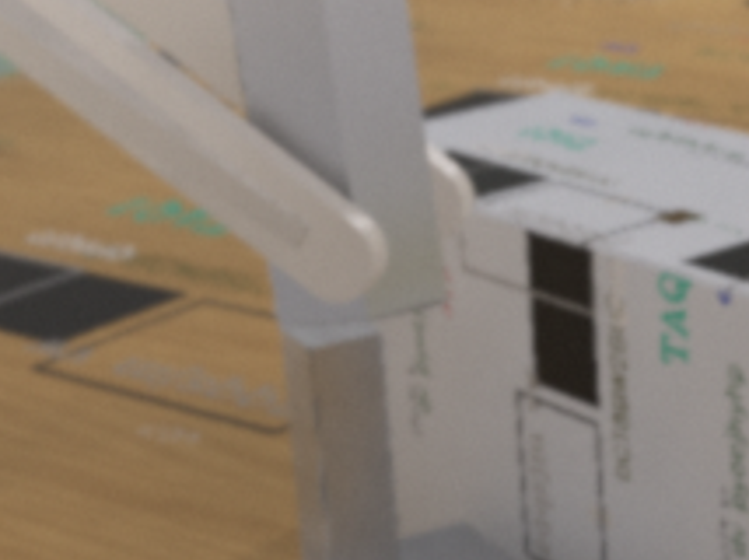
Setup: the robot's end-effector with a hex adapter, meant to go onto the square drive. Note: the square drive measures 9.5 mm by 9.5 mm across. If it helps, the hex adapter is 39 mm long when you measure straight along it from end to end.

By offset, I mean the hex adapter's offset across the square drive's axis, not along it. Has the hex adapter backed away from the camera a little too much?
No
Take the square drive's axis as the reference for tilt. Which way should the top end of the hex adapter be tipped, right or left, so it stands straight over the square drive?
It should be tipped right.
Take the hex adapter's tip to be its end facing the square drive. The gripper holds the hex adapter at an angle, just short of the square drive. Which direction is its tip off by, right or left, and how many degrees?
Right, 3 degrees
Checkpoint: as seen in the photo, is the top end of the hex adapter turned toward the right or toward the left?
left
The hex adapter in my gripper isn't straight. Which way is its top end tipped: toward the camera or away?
Away from the camera.
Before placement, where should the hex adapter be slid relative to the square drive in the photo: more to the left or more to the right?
It should be slid more to the left.
